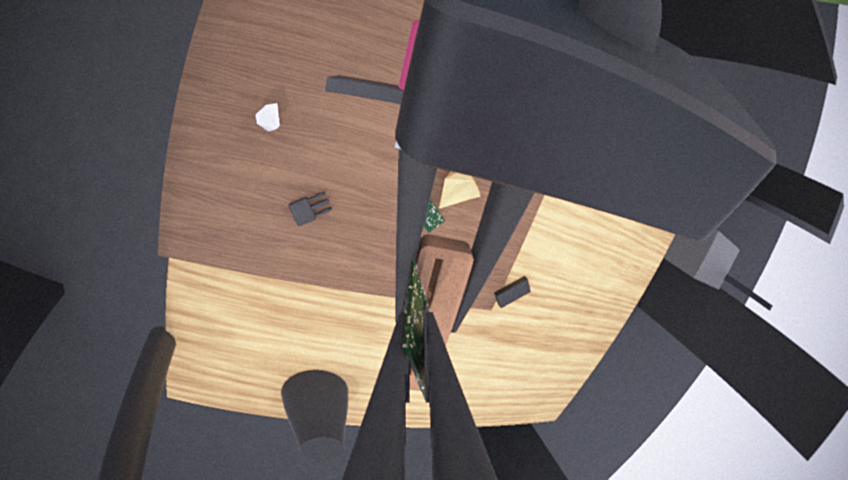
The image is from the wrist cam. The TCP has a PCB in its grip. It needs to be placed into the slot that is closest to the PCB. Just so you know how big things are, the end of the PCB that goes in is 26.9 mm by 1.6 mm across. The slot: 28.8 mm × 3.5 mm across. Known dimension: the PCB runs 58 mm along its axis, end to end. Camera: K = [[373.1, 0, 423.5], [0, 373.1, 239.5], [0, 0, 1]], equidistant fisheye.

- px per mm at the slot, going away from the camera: 1.8
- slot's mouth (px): (431, 286)

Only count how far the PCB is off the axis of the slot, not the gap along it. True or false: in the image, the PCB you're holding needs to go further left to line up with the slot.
False
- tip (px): (420, 285)
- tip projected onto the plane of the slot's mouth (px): (420, 284)

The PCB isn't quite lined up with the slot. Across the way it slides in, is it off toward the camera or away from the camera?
toward

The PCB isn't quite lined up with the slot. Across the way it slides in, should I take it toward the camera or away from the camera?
away
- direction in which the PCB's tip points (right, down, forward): [0.01, -0.42, 0.91]

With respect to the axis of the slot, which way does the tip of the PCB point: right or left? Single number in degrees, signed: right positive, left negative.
1

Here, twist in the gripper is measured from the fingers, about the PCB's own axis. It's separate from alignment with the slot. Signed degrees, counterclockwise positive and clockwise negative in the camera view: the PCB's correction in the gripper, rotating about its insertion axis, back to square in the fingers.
-15°
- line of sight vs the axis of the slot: 31°
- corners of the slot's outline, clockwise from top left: (435, 258), (443, 260), (428, 312), (421, 310)

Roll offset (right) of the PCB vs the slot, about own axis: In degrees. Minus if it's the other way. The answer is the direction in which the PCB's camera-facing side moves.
-27
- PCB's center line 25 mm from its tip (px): (419, 317)
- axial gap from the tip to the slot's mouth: 0.2 mm
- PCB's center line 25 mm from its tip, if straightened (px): (421, 317)
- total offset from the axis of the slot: 5.2 mm
